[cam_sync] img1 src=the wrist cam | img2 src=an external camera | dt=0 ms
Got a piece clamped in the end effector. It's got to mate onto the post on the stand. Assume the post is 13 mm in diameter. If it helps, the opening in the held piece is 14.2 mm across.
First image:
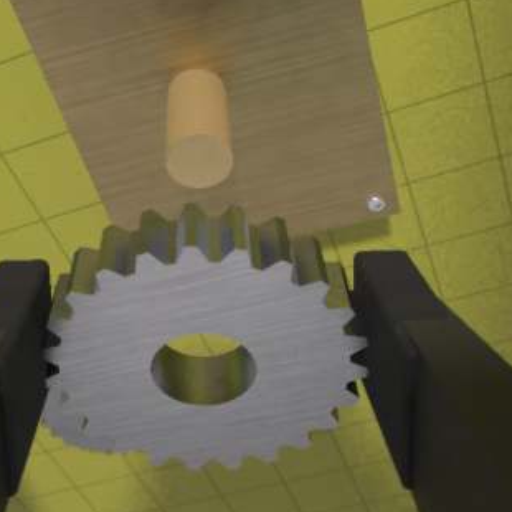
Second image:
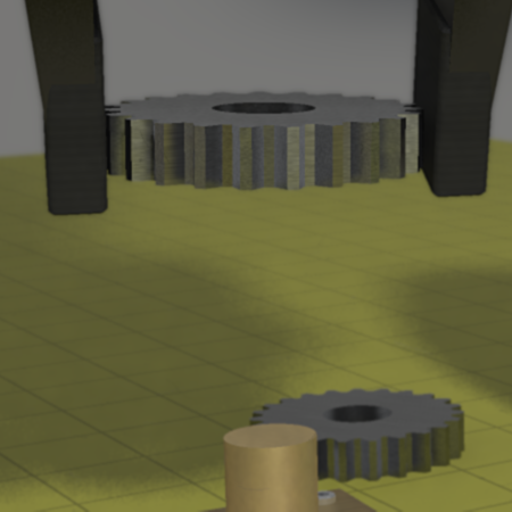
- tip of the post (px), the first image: x=199, y=161
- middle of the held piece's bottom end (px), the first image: x=203, y=323
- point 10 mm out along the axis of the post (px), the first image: x=200, y=195
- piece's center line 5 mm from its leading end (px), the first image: x=203, y=351
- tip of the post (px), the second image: x=270, y=435
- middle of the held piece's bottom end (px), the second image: x=264, y=165
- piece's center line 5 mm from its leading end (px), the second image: x=264, y=130
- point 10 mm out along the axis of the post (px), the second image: x=268, y=366
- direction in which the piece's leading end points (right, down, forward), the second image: [-0.02, 0.99, 0.15]
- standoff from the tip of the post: 38 mm
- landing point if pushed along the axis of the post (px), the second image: x=272, y=435
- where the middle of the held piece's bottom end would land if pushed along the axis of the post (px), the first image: x=197, y=161

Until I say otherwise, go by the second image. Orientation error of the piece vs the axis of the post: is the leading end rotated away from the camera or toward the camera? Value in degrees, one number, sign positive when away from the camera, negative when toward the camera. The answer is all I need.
1

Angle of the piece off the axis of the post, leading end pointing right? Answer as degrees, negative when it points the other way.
-1

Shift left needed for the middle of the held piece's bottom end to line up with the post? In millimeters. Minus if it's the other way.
0

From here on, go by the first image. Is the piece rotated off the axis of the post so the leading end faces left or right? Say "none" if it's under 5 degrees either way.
none

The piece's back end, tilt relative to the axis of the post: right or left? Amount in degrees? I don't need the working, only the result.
1 degree left

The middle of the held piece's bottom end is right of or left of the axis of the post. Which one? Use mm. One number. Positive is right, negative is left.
0

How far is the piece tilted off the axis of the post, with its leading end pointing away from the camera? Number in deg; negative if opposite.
1
